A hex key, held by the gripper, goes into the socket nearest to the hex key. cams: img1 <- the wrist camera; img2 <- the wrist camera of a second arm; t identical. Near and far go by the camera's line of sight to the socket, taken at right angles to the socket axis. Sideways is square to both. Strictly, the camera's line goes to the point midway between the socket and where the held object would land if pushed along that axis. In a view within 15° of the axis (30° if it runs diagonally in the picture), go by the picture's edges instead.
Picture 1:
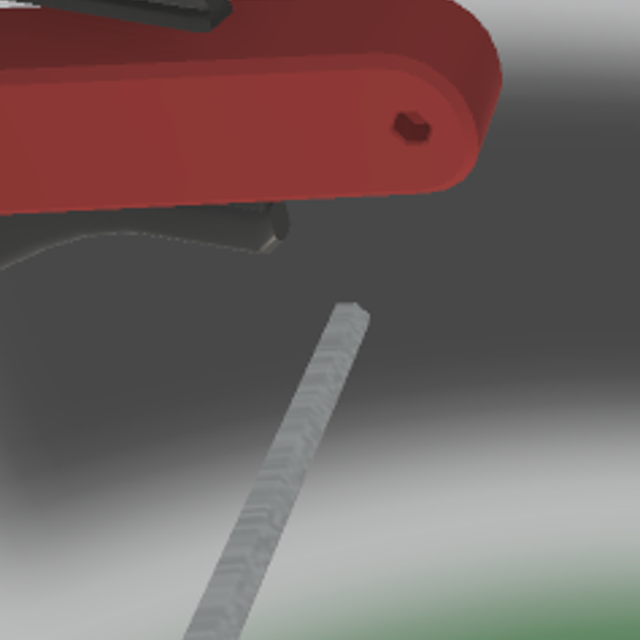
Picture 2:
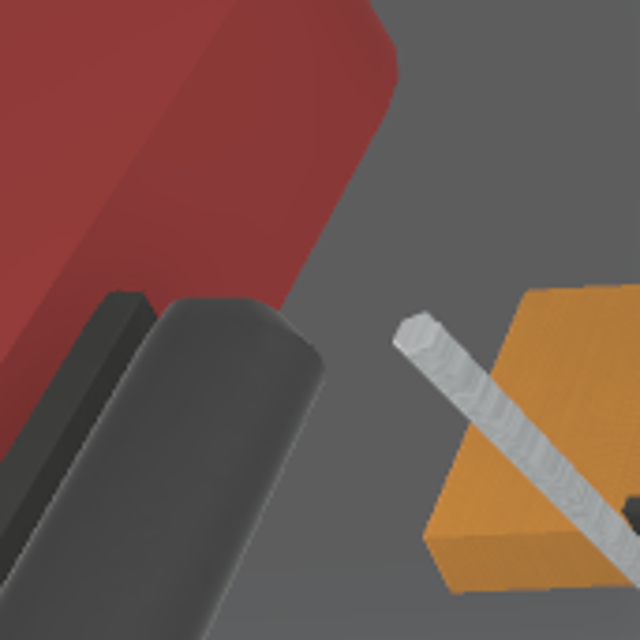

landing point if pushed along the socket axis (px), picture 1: (423, 147)
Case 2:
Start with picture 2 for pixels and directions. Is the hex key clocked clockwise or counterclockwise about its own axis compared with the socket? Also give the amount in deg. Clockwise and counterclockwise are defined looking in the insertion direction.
0.0°
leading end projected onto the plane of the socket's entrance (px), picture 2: (238, 82)
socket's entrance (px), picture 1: (410, 128)
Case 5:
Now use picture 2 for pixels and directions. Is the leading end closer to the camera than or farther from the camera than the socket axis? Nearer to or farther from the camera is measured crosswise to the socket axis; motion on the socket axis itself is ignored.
farther
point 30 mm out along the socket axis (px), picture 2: (446, 348)
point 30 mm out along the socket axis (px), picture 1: (333, 300)
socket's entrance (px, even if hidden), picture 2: (271, 94)
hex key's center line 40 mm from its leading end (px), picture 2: (614, 538)
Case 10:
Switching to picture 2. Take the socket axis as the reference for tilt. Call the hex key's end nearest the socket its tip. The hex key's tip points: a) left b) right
a
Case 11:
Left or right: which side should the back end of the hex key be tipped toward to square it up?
Left
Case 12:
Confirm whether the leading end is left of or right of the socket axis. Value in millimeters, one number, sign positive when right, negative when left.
-1
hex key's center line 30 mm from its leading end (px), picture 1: (252, 544)
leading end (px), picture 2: (415, 331)
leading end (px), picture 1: (351, 316)
